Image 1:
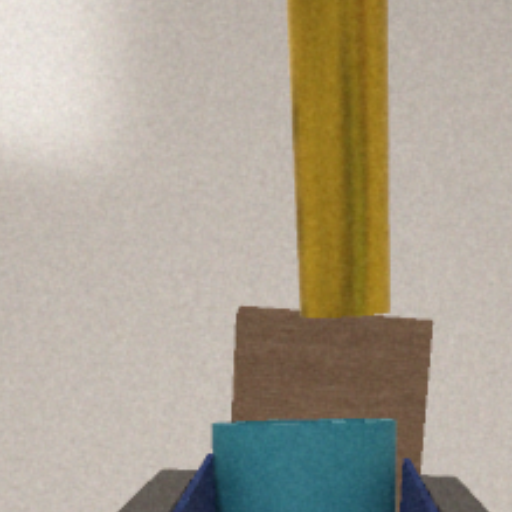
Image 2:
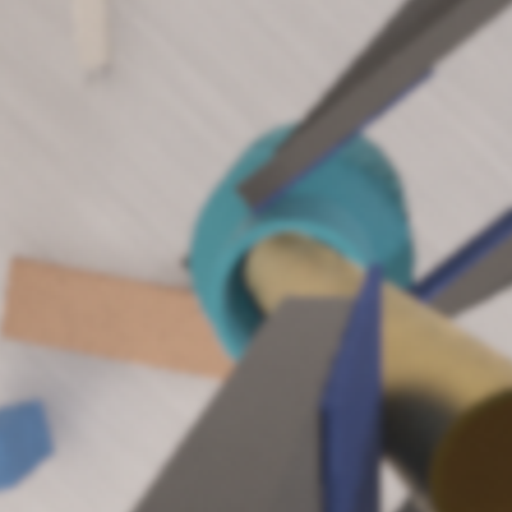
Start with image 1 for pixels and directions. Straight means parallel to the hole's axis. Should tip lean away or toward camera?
toward
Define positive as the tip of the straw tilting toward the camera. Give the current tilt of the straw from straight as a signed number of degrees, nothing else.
-9
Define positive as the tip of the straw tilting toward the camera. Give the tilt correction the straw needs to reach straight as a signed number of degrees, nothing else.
9
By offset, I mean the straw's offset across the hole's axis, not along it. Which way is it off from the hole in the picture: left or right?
Right
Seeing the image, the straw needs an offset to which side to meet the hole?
The left
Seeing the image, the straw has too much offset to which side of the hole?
The right
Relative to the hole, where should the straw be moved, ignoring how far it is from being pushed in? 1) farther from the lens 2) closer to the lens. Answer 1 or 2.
1
